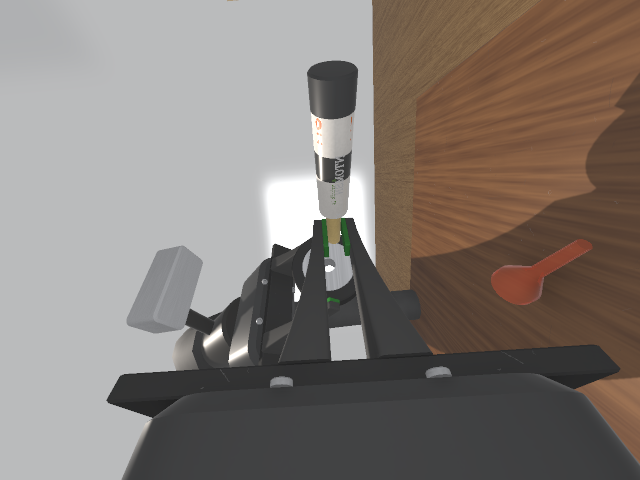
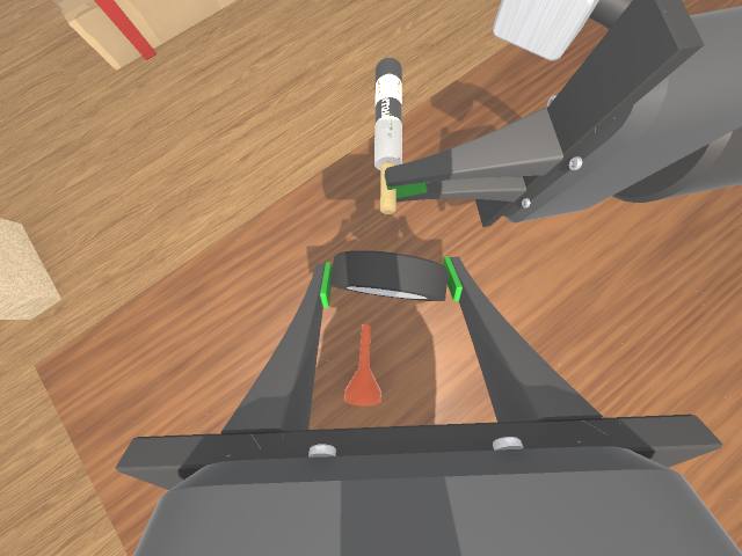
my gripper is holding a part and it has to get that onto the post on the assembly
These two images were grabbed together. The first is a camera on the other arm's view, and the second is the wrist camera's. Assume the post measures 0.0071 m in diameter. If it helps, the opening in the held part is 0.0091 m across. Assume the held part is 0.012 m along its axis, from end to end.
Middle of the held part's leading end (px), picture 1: [328, 264]
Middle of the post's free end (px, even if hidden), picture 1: [333, 240]
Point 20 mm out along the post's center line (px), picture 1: [333, 258]
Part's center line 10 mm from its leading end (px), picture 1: [329, 270]
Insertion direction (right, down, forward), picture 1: [-0.05, -0.59, -0.81]
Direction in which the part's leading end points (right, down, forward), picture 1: [-0.09, -0.48, -0.87]
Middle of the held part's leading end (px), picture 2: [390, 265]
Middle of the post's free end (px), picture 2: [388, 212]
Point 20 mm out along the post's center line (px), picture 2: [388, 254]
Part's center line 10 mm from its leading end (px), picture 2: [387, 288]
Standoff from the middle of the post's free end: 26 mm
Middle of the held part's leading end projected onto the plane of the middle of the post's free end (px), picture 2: [390, 209]
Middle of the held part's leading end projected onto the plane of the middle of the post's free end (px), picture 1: [327, 241]

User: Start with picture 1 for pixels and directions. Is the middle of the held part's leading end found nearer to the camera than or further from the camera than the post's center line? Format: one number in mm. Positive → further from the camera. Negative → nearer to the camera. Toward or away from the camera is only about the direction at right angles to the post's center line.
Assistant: -1

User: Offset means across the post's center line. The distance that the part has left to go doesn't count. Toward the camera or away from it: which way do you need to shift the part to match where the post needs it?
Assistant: Away

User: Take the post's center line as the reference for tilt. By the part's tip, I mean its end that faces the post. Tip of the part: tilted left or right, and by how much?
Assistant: Left by 2°

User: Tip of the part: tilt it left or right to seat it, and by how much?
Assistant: Right by 2°

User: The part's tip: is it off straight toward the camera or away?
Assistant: Toward, by 7°.

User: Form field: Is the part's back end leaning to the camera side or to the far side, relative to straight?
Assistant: The back end leans 7° to the far side.

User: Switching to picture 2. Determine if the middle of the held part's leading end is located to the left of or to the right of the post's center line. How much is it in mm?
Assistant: Right, 1 mm
